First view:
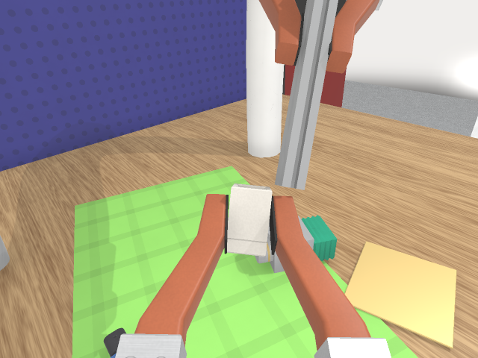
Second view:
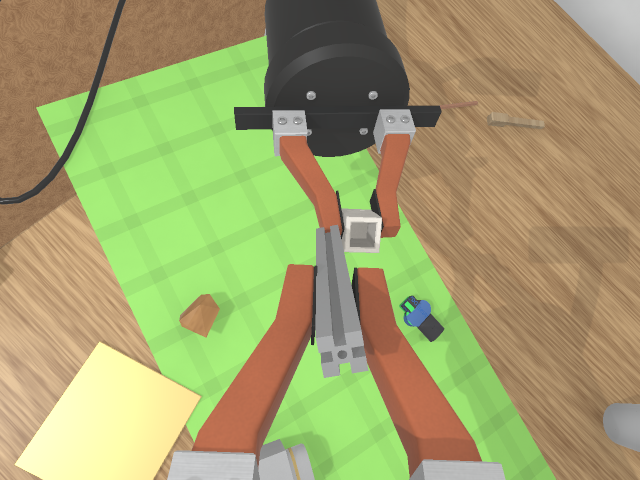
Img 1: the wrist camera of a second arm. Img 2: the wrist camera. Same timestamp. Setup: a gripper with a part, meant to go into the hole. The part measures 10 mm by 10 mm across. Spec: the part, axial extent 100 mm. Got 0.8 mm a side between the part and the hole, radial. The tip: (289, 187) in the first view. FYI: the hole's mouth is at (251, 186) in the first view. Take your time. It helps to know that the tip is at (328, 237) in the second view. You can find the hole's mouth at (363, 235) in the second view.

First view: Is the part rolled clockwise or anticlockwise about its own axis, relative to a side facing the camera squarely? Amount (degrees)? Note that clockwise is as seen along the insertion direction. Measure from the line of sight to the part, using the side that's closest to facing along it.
21° anticlockwise
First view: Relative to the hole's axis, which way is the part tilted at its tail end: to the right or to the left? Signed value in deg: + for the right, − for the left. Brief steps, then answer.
Tip at (289, 187)
50 mm back along its center line: (309, 71)
If it were straight, that would be at (302, 68)
The difference has a component of 8.2 px to the right
At about 2.41 px/mm, that's 8.2 / 2.41 = 3.4 mm
Its tail end leans asin(3.4 / 50) = 4° that way, so its tip points to the left
=> +4
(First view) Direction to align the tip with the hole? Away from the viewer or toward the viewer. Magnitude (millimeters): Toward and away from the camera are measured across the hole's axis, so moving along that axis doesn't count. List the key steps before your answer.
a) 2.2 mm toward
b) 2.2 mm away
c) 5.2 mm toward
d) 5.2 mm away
The first view: tip at (289, 187), hole at (251, 186)
The second view: tip at (328, 237), hole at (363, 235)
Let g be the gap along the axis, d the offset away from the first view's camera, and s the offset to the right in the first view
s ≈ 15.8 mm
In the first view it looks 1.4 mm out along the axis: 1.0 g + 0.09 d - 0.01 s = 1.4
In the second view it looks -12.1 mm across the axis (right is positive): -0.75 d - 0.66 s = -12.1
Solving: g = 1.4 mm, d = 2.2 mm
=> a
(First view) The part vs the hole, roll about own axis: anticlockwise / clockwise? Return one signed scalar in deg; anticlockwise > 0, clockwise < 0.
+13
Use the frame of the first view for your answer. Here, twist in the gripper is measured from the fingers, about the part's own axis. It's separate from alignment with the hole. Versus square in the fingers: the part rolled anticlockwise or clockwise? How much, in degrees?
13° anticlockwise
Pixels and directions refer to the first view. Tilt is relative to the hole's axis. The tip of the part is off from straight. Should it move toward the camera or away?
away
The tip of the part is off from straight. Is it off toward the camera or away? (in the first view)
toward
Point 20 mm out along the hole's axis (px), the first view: (256, 139)
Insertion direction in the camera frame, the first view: [-0.10, 0.99, 0.07]
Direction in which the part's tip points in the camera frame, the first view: [-0.17, 0.99, 0.03]
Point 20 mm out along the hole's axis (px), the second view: (372, 245)
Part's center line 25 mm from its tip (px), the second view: (330, 253)
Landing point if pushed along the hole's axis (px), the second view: (328, 236)
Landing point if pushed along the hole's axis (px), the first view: (288, 190)
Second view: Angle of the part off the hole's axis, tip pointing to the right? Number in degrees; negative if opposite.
+4
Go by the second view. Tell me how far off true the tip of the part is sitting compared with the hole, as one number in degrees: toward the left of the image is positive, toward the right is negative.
-4°
